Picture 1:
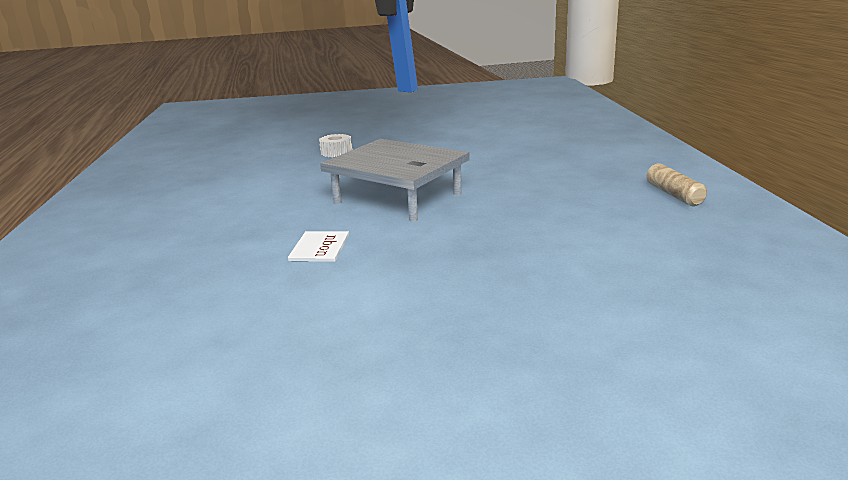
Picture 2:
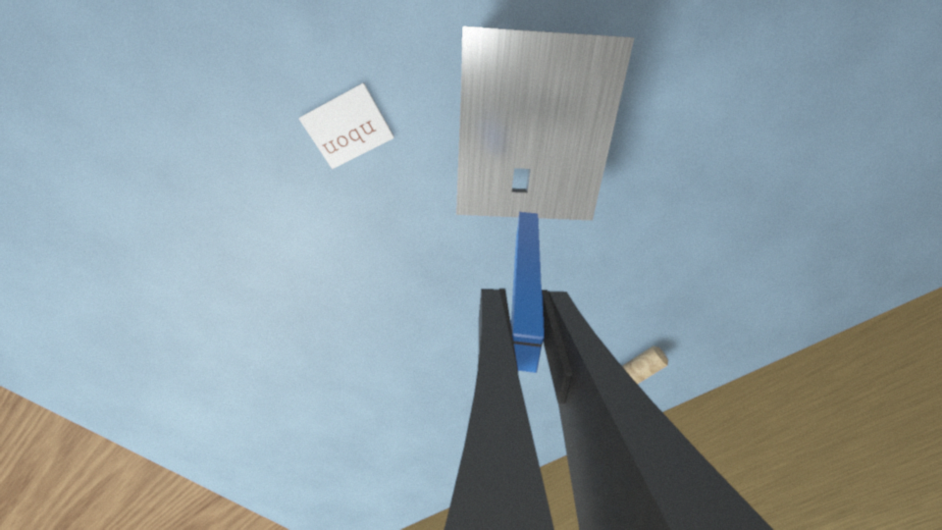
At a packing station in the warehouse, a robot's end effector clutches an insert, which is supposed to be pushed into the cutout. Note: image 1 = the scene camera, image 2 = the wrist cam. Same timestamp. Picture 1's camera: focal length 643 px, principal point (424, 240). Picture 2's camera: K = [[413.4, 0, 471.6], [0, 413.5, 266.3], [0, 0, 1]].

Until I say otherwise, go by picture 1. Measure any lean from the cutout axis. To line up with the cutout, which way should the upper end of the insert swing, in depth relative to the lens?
Away from the lens
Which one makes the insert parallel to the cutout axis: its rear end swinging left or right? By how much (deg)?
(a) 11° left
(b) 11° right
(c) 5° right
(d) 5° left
c
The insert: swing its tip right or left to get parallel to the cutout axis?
Left
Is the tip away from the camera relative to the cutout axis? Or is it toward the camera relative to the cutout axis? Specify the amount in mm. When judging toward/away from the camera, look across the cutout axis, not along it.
2 mm toward
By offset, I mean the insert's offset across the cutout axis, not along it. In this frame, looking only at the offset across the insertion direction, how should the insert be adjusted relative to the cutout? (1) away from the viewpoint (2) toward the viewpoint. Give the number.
1
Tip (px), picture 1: (407, 90)
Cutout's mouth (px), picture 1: (416, 163)
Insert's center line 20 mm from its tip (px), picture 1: (402, 53)
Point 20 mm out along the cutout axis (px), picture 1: (414, 129)
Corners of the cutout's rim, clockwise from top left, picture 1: (406, 163), (412, 160), (426, 163), (420, 166)
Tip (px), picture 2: (526, 225)
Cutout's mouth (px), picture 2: (521, 180)
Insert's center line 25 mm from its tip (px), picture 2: (526, 267)
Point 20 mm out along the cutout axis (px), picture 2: (527, 200)
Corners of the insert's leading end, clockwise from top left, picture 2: (519, 211), (538, 212), (534, 240), (515, 238)
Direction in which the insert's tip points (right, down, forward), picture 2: [0.12, -0.51, 0.85]
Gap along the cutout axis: 42 mm
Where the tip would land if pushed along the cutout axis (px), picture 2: (512, 178)
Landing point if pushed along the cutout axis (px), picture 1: (412, 165)
